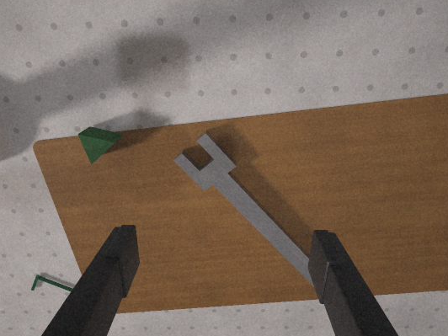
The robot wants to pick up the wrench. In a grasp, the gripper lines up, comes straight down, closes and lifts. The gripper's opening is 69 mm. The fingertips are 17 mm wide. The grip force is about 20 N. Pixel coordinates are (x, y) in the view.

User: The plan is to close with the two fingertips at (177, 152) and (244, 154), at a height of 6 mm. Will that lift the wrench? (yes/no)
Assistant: no
